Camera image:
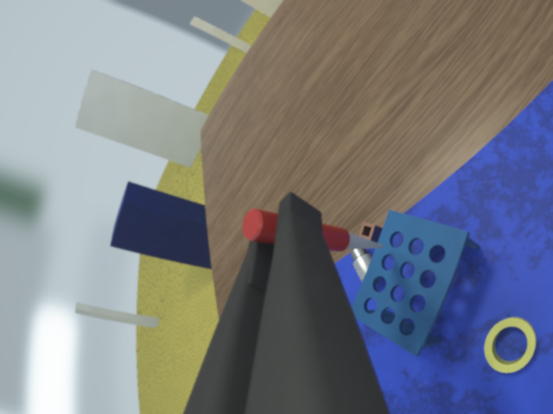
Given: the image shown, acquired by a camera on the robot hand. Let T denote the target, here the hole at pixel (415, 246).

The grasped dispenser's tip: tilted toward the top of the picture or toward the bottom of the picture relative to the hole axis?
up

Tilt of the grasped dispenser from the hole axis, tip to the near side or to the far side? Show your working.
If it were straight, the grasped dispenser would be seen about 35° from end-on
It's seen about 28° from end-on
Its tail end leans 35 - 28 = 7° to the near side, so its tip points to the far side
Answer: far side

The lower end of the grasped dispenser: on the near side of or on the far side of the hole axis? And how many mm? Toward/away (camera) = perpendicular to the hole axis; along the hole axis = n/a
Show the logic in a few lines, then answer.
Tip at (382, 246), hole at (415, 246)
Gap along the axis ≈ 9.4 mm
Pushed straight in, it lands at (388, 248)
Its miss has a component of 24.8 px to the far side
Scale that way ≈ 1.16 px/mm
Offset = 24.8 / 1.16 = 21.4 mm
Answer: far side, 21.4 mm

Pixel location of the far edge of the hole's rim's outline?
(408, 244)

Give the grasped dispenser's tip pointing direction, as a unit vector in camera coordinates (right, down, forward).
[0.75, 0.18, 0.64]

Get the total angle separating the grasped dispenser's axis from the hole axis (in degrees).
8°
